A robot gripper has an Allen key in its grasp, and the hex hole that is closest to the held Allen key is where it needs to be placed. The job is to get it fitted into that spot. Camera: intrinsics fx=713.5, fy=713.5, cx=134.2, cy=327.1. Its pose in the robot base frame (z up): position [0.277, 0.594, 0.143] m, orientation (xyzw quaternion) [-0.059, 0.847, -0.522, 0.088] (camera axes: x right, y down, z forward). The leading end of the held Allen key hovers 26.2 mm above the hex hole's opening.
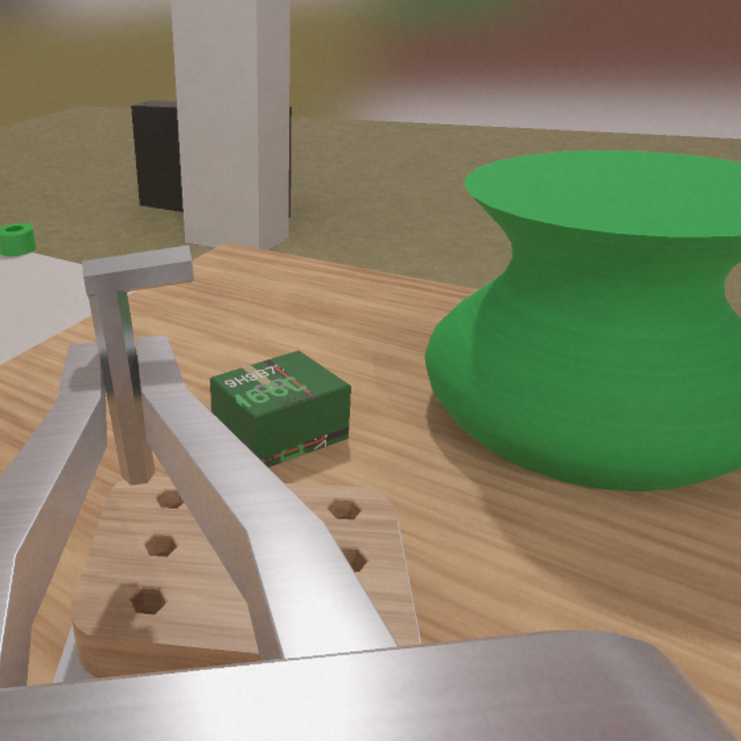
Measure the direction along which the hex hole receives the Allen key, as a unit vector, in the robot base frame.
[0.00, 0.00, -1.00]
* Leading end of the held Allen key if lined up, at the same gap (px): (153, 472)
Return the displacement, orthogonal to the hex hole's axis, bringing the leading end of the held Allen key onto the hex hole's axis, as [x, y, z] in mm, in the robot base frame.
[-3.9, -2.0, 0.0]
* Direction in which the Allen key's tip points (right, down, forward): [0.14, 0.89, 0.43]
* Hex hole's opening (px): (160, 544)
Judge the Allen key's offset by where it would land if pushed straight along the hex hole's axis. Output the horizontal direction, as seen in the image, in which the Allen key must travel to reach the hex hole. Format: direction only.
right
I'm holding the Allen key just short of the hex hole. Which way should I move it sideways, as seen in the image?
Right.
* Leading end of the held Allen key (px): (138, 476)
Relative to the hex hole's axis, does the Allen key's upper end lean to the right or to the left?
Left
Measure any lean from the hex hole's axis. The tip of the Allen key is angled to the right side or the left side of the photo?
It is angled to the right side.
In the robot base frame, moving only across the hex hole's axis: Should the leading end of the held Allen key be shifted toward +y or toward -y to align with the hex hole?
-y
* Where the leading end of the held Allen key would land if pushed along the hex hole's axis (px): (146, 548)
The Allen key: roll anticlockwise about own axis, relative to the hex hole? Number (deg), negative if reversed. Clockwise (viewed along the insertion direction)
14.1
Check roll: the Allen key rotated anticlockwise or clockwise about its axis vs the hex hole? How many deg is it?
Anticlockwise, 14.1°
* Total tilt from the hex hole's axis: 3.0°
